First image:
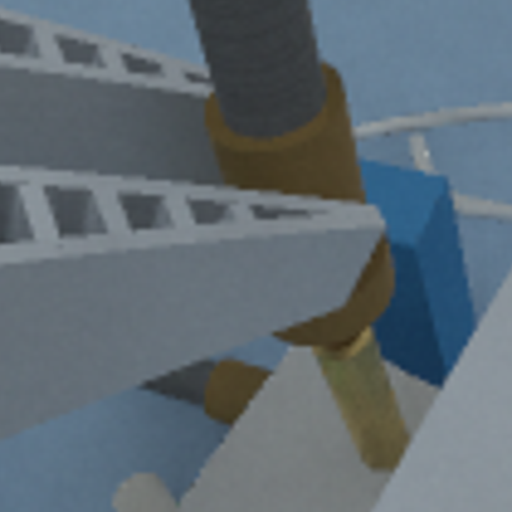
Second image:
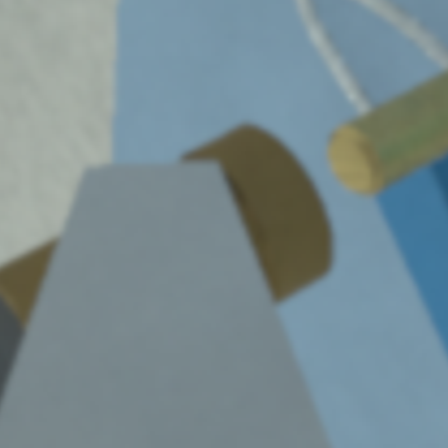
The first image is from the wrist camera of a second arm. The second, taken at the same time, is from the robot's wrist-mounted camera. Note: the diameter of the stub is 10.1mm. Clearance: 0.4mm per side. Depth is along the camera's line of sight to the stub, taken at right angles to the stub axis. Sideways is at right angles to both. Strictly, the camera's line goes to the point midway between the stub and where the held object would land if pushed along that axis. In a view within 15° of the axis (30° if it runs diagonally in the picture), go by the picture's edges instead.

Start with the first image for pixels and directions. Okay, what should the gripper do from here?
Tilt the held part's tail end 4 deg left and 5 deg to the near side, pivoting on its leading end. Then push it straight on.
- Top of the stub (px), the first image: (338,328)
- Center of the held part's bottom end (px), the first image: (322,288)
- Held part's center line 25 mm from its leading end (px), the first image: (291,169)
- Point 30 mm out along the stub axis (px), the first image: (295,215)
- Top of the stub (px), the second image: (348,165)
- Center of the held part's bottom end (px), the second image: (280,201)
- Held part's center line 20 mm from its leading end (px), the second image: (146,274)
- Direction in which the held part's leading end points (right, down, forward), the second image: [0.83, -0.44, 0.35]
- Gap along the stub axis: 12 mm
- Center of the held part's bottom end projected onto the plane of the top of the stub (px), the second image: (348,164)
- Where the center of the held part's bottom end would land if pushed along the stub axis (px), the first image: (338,329)
